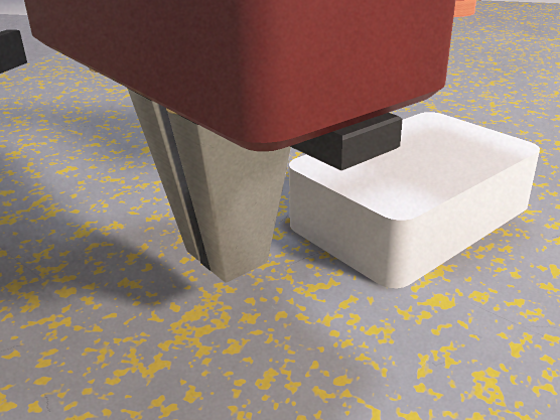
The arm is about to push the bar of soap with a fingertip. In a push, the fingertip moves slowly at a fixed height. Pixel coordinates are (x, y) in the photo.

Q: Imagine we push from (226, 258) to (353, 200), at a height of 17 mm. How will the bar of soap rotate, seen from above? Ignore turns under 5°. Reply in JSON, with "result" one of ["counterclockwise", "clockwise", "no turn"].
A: {"result": "no turn"}
